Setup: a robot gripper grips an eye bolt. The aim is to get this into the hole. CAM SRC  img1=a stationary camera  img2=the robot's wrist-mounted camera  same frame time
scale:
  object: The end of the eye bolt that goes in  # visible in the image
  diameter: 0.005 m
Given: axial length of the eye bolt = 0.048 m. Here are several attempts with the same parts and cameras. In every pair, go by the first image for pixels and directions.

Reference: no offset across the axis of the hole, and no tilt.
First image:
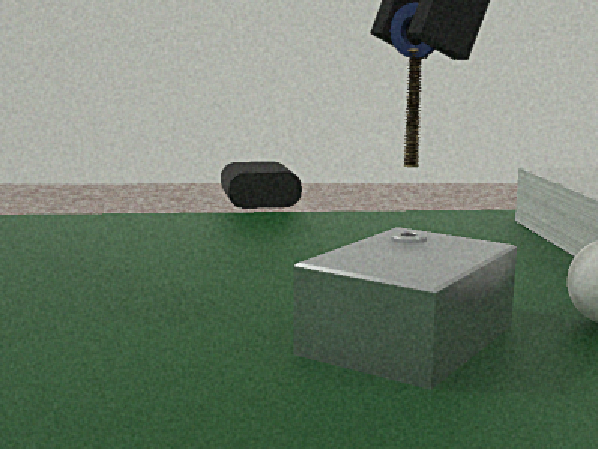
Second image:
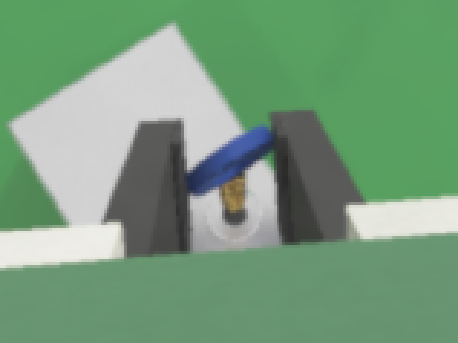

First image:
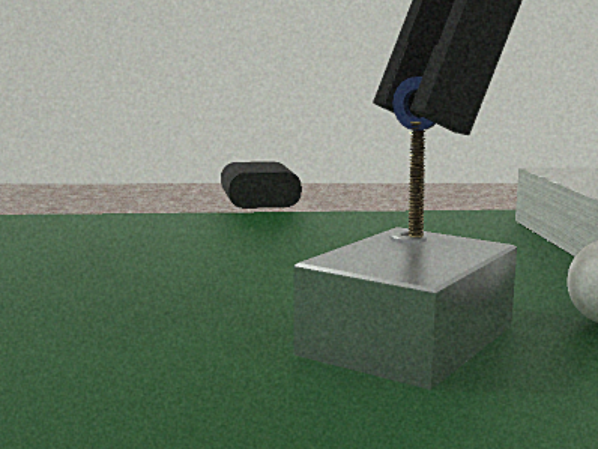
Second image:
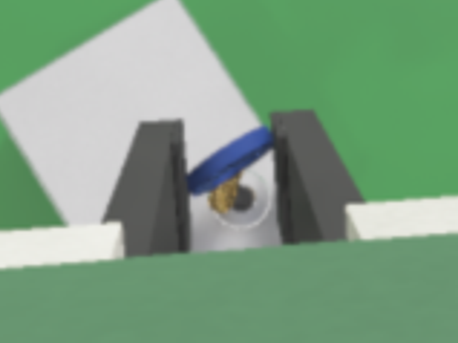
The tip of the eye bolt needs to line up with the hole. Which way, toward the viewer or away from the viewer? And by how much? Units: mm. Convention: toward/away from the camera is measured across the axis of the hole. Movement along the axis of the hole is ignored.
away, 3.1 mm
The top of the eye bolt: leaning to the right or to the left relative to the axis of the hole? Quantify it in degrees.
left, 1°
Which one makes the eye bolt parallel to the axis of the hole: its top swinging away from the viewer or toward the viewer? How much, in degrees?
toward, 1°
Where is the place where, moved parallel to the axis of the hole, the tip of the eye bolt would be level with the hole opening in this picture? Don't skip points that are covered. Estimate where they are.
(415,236)

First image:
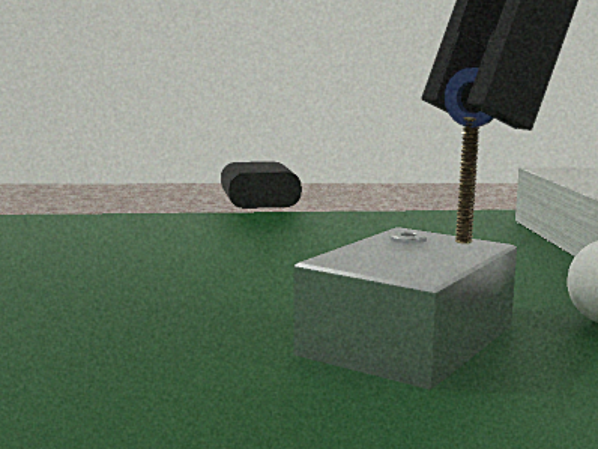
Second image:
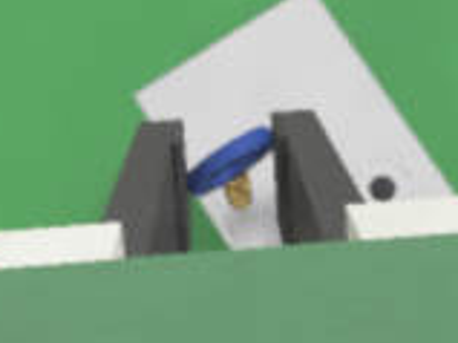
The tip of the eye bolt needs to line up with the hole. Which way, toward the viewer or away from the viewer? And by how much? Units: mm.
away, 22.3 mm
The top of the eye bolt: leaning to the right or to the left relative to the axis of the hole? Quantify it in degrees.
right, 1°
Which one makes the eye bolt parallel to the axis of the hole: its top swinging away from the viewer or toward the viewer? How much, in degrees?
away, 1°
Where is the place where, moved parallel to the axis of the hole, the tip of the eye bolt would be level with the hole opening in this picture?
(462,254)

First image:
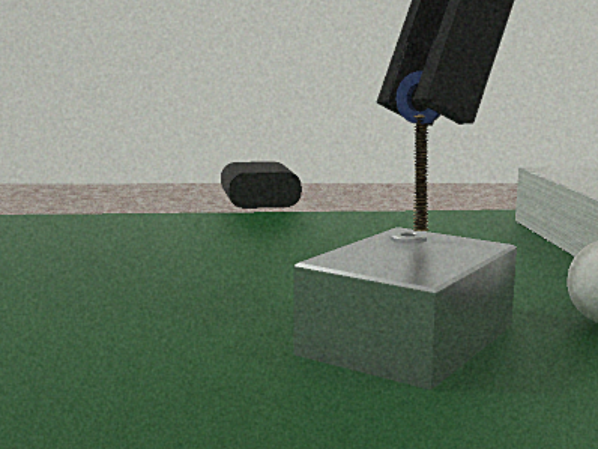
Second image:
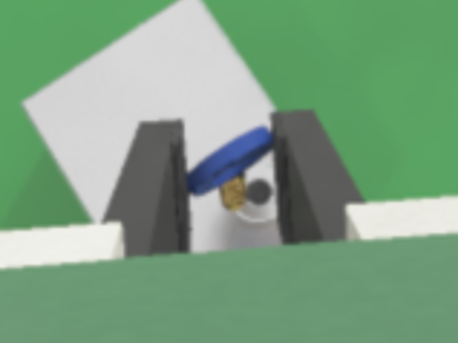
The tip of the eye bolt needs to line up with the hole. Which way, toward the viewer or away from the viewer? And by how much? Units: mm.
away, 3.1 mm
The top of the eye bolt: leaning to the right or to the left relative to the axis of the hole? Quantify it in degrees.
left, 2°
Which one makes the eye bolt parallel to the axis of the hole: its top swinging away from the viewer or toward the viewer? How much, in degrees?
toward, 7°
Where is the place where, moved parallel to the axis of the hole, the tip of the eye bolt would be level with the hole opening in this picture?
(420,237)

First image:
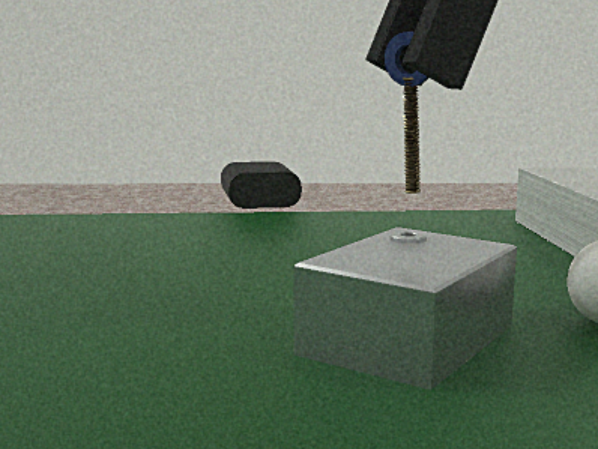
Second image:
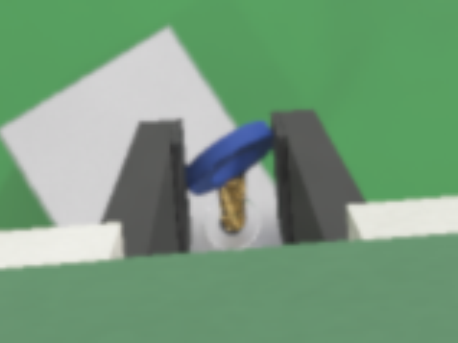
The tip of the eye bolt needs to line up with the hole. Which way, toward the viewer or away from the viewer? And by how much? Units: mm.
toward, 1.2 mm
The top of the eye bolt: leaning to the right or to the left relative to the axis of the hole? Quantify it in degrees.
left, 3°
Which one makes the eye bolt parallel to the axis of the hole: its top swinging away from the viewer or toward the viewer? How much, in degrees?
away, 2°
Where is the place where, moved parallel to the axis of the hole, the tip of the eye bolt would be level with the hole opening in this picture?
(411,233)
